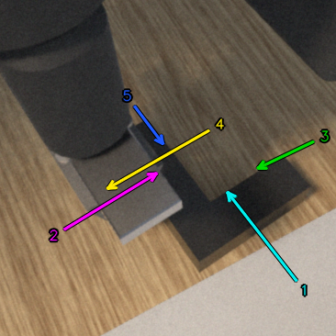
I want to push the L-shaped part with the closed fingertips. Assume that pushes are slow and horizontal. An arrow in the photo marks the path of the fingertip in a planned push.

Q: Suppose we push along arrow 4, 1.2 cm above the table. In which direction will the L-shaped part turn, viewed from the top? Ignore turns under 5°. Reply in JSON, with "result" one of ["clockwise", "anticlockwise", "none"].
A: {"result": "anticlockwise"}
